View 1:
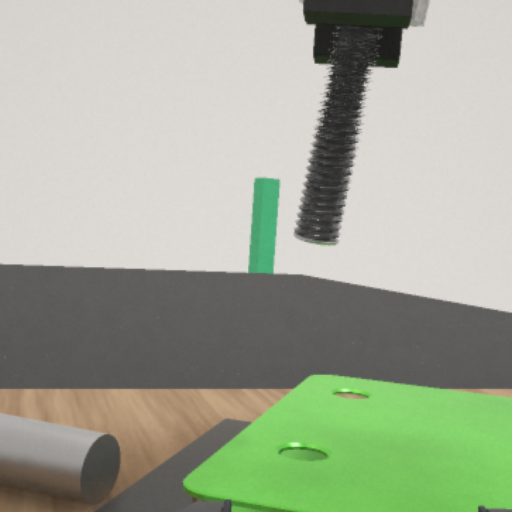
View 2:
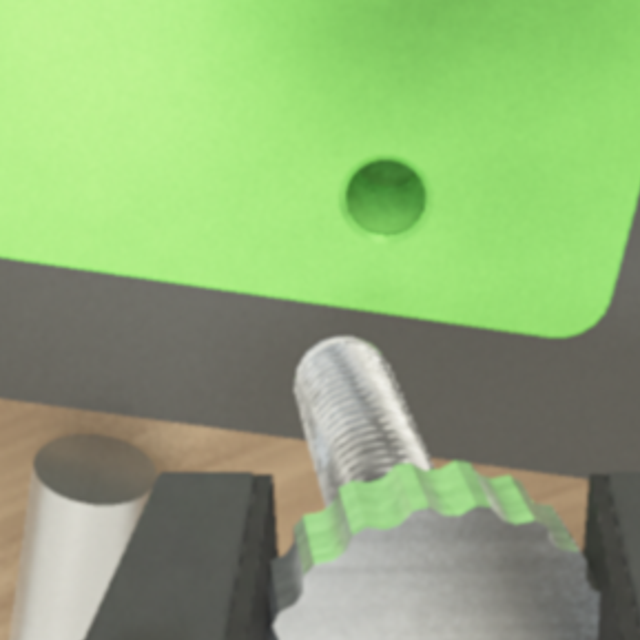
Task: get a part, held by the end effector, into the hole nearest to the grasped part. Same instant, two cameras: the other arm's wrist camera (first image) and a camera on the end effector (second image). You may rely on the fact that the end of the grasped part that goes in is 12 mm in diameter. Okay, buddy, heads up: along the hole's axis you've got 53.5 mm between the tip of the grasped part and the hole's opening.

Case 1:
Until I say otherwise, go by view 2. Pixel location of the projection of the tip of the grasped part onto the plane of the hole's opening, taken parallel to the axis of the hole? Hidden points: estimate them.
(358, 209)
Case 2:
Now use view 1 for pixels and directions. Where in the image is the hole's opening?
(303, 451)
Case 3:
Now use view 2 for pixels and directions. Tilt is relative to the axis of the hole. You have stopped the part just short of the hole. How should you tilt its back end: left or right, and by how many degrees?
Left, 10°
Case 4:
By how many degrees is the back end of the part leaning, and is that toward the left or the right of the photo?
10°, toward the right.
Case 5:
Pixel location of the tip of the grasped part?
(342, 380)
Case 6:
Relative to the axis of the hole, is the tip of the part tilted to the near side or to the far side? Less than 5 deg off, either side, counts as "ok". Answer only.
Far side
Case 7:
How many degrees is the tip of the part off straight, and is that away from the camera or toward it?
8°, away from the camera
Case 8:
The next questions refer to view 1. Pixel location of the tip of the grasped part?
(315, 239)
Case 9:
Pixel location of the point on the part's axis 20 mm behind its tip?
(331, 158)
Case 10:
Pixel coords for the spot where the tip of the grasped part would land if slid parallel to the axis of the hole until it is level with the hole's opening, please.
(298, 445)
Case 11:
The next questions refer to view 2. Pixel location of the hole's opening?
(385, 199)
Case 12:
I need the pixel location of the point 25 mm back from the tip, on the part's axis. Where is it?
(373, 470)
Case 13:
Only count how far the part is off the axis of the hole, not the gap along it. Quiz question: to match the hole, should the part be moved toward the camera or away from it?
Toward it
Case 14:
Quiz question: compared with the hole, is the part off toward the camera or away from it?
Away from it
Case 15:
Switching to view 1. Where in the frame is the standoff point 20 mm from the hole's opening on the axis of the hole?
(309, 374)
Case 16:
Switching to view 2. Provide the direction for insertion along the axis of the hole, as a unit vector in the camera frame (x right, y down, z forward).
[0.00, -0.51, 0.86]
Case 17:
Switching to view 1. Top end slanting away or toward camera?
toward
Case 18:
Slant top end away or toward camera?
away
